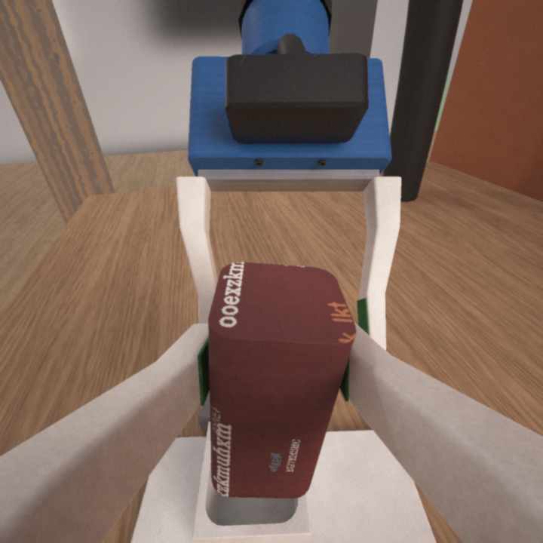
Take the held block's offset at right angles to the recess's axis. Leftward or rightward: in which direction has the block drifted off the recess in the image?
Rightward

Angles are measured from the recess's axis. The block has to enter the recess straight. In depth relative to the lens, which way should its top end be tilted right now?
Toward the lens

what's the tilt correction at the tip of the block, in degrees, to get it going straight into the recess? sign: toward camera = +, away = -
-4°

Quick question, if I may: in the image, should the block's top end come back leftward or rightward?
It should come back 7° leftward.

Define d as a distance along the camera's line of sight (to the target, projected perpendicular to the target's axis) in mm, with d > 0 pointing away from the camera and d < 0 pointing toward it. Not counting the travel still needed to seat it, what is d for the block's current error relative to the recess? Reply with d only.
-1

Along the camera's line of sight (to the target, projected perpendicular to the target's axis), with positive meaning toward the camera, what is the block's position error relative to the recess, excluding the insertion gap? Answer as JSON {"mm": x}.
{"mm": 1}

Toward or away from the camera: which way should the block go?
Away from the camera
